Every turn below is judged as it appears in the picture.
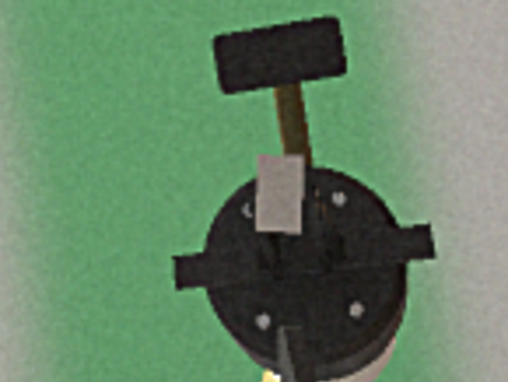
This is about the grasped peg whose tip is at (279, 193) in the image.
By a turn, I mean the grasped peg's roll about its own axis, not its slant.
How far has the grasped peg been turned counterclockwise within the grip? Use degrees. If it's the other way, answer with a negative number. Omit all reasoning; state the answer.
-11
